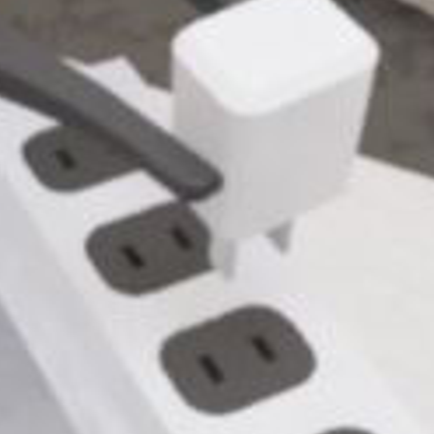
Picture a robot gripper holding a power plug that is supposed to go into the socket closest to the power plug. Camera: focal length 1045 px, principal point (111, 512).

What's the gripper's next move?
Swing the power plug's upper end 3° further from the camera, pivoting on its lower end. Roll it 4° clockwise, as seen from its upper end. Move the power plug 2.0 mm nearer to the camera. Then guide it straight in.

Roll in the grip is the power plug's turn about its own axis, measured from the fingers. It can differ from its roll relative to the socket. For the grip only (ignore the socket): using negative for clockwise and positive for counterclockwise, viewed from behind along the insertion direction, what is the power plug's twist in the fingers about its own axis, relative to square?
-10°

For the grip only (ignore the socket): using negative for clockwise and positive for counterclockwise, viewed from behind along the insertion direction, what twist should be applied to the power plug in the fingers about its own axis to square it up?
10°

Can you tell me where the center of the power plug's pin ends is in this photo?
(249, 258)

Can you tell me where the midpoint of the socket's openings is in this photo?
(237, 358)

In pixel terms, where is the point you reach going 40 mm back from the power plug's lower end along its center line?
(270, 84)

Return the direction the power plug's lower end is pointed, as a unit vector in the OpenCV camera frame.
[0.03, 0.48, 0.87]

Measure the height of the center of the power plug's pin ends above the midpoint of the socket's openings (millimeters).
27.2 mm

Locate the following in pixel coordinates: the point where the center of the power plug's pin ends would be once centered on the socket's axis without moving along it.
(248, 265)

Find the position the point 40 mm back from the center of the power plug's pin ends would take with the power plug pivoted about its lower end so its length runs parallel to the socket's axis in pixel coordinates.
(271, 76)

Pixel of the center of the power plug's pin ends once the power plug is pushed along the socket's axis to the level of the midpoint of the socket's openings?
(238, 350)

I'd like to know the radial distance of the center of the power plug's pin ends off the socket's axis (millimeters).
2.0 mm
